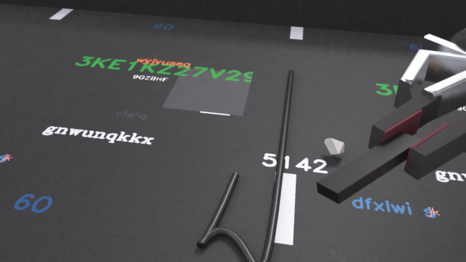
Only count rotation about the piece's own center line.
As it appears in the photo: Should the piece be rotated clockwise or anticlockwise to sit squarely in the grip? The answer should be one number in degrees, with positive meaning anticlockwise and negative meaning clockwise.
-14
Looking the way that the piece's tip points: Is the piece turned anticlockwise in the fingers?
No
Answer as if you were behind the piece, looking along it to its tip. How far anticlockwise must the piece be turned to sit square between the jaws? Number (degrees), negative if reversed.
+14
